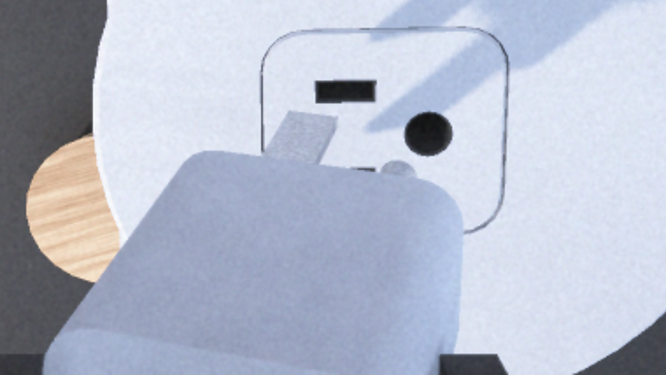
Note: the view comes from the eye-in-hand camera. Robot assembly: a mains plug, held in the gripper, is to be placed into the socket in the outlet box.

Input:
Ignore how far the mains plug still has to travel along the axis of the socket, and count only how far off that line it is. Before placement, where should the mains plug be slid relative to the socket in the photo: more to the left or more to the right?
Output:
It should be slid more to the right.
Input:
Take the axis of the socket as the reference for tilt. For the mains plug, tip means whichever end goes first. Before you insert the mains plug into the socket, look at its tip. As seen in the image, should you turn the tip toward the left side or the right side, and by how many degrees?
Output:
The left side, 16 degrees
